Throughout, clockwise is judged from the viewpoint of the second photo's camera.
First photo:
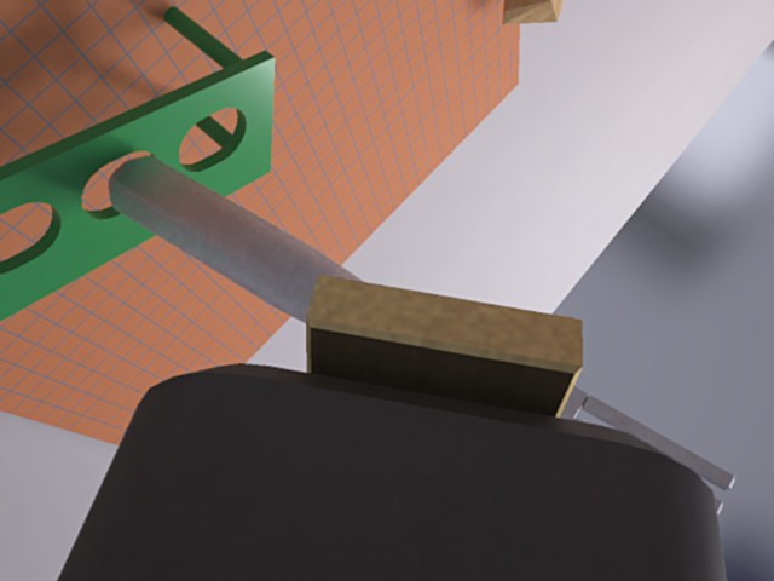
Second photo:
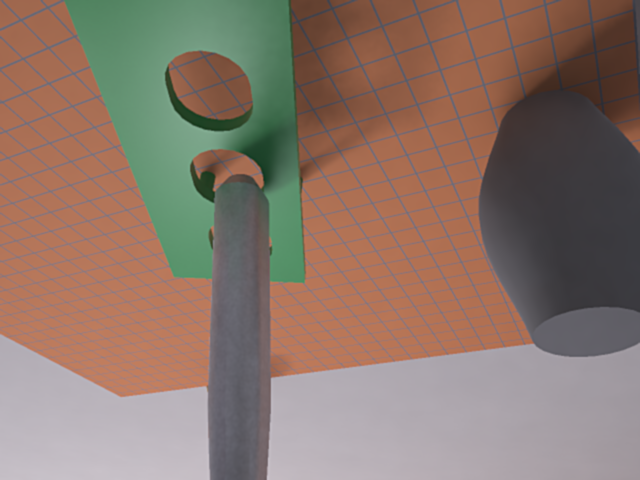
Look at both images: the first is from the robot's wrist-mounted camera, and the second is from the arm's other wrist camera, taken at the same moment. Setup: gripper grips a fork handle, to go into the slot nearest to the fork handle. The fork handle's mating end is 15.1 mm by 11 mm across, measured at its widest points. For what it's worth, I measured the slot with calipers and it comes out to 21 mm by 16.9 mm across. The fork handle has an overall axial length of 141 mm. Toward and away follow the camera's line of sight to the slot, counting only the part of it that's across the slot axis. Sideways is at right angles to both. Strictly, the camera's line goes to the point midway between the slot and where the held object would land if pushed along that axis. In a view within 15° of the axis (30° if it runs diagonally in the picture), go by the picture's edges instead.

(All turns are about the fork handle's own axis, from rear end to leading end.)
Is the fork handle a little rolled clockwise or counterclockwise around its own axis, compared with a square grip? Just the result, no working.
Counterclockwise

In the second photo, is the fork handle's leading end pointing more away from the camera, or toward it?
Away

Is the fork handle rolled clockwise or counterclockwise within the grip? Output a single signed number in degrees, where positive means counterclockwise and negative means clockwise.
13
